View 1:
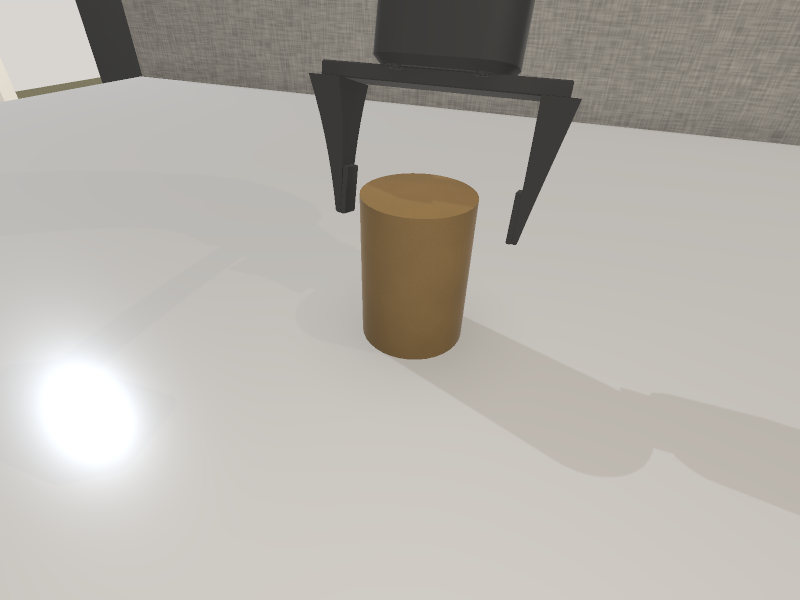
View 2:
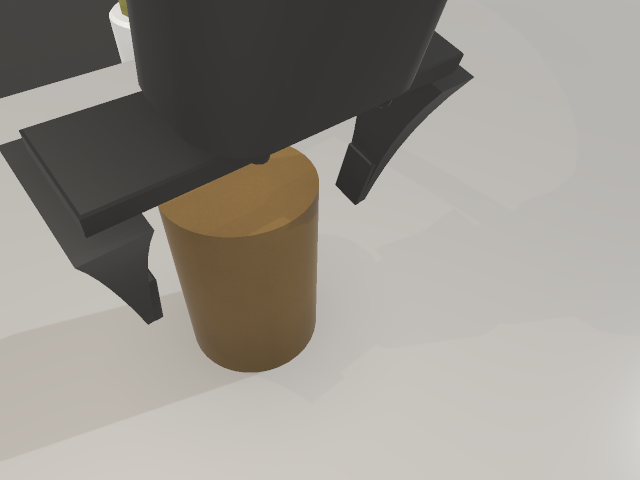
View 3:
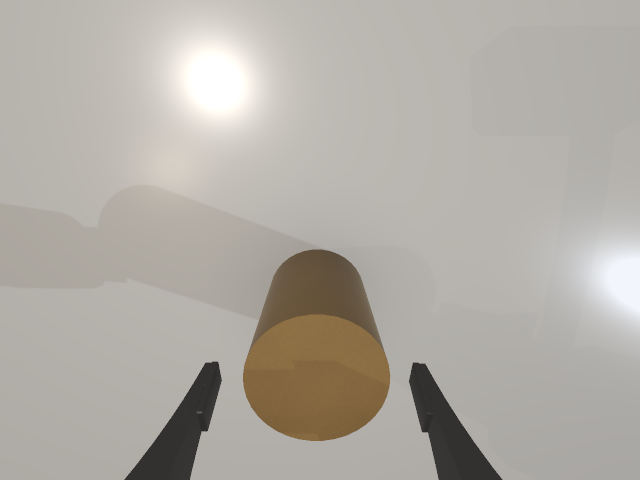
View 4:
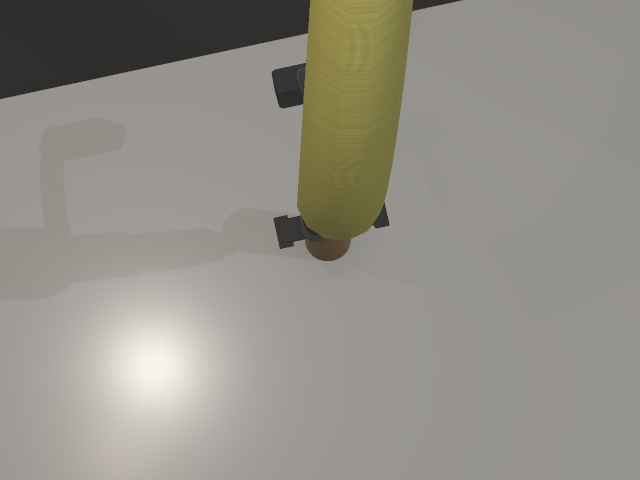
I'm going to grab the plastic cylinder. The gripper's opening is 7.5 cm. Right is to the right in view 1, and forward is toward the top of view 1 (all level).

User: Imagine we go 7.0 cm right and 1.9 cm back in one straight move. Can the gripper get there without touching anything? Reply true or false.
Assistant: false
